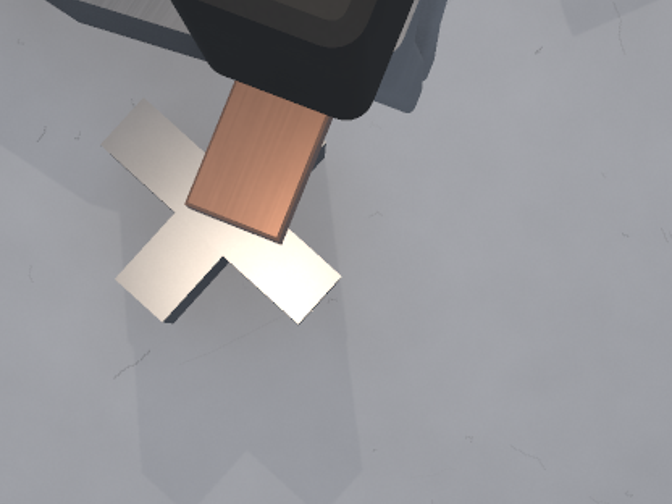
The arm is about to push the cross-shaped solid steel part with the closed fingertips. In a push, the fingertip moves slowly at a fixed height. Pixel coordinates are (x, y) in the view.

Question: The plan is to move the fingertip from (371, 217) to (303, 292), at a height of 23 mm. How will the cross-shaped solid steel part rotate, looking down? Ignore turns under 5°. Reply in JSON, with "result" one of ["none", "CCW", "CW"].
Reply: {"result": "CW"}
